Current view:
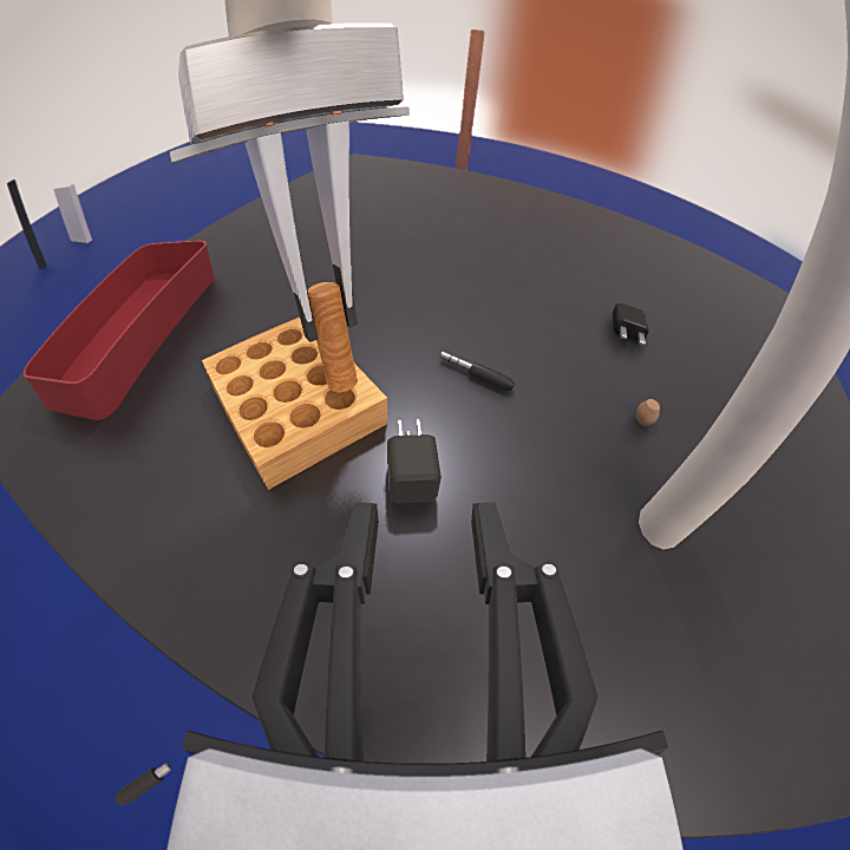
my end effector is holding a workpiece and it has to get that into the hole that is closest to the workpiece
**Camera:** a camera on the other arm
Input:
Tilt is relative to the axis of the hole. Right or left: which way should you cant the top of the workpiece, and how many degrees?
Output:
Right, 6 degrees
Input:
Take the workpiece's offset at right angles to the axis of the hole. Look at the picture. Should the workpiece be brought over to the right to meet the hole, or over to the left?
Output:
left
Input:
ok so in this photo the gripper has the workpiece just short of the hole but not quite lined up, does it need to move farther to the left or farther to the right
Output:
farther to the left
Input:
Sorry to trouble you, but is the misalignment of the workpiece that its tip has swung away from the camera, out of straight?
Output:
No
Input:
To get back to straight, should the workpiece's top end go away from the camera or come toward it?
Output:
Toward
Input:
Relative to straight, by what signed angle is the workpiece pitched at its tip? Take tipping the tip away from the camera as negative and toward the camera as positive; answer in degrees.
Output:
+11°
